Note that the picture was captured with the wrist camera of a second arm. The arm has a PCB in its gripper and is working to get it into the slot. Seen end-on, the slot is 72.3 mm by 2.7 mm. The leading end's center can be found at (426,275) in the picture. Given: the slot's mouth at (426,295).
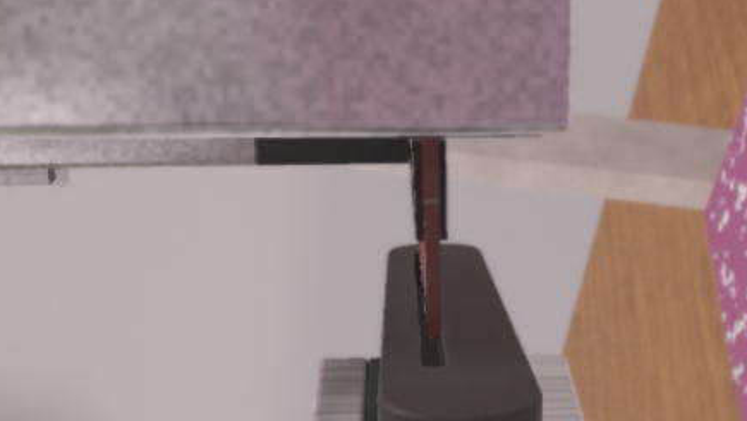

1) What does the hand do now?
It's lined up and straight, so guide it straight in.
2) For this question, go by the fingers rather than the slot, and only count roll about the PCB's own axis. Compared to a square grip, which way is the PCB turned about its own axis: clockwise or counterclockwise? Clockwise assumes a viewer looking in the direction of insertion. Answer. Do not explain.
clockwise
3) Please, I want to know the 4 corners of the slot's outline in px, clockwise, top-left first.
(414,252), (429,252), (446,364), (422,365)
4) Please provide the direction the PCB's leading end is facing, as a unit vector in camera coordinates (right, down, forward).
[0.03, 0.95, 0.31]
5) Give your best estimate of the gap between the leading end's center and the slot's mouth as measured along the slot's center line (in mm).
3.1
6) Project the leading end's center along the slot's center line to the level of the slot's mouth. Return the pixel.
(426,296)
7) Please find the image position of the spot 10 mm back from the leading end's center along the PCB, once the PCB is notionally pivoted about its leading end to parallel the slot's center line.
(425,204)
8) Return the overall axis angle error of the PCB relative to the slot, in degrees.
0
